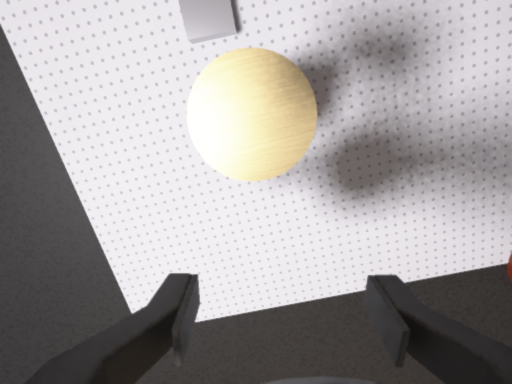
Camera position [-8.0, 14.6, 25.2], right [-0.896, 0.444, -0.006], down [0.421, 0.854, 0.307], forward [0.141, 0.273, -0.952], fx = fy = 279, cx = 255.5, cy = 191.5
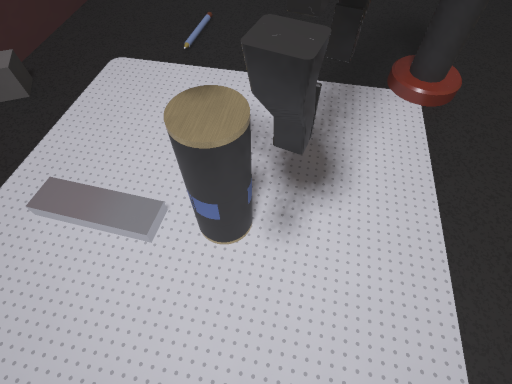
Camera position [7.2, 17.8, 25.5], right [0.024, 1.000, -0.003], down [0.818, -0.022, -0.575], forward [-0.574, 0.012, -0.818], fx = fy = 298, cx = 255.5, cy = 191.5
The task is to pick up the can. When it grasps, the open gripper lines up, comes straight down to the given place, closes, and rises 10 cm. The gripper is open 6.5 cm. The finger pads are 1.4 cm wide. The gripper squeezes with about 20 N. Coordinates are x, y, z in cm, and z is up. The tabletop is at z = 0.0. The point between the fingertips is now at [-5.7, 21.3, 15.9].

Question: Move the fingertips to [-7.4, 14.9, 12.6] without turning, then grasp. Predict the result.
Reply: It's held firmly, and lifts cleanly.

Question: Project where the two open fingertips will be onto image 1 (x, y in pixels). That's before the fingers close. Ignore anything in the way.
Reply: [174, 114] and [323, 114]

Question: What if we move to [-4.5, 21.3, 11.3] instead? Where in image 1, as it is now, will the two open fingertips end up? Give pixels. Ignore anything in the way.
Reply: [196, 244] and [313, 244]

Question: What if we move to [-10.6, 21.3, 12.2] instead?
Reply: [300, 204] and [431, 205]

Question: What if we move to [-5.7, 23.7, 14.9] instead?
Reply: [230, 315] and [374, 316]

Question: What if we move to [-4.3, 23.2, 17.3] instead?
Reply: [185, 364] and [359, 365]

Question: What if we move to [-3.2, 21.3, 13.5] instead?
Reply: [164, 276] and [297, 277]

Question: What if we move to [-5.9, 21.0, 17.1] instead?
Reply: [192, 301] and [378, 302]

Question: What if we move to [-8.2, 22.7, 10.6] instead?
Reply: [267, 233] and [380, 233]

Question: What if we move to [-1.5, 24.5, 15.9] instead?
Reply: [153, 377] and [299, 379]
